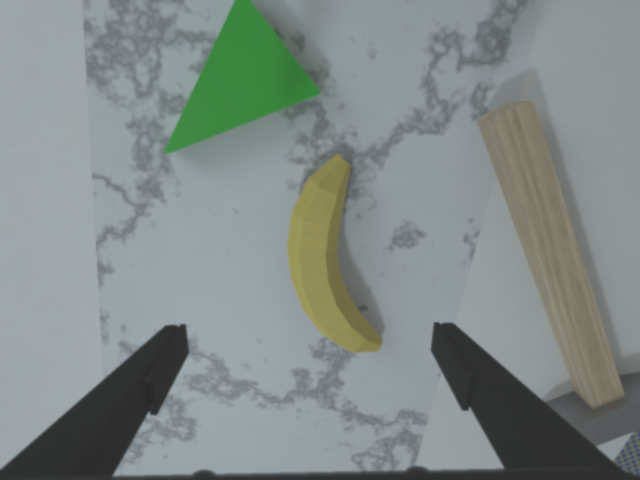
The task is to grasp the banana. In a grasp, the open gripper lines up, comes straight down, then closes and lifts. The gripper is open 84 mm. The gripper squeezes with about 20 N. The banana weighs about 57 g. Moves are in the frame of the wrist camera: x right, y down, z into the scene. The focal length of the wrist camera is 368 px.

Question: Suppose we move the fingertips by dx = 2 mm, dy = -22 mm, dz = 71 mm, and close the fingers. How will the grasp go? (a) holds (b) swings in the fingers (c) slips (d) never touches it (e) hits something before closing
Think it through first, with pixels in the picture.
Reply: Open fingertips: [238, 260] and [394, 260]
Their height above the table: 33 mm
Way in: clear.
Between the pads: nothing. They close 7 mm short of it.
Answer: d
